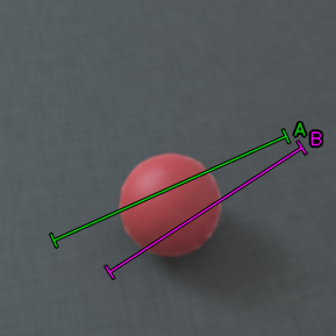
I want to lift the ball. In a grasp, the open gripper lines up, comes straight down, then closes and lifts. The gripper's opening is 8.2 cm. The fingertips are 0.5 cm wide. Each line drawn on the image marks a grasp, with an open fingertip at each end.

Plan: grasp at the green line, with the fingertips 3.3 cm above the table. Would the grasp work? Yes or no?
No
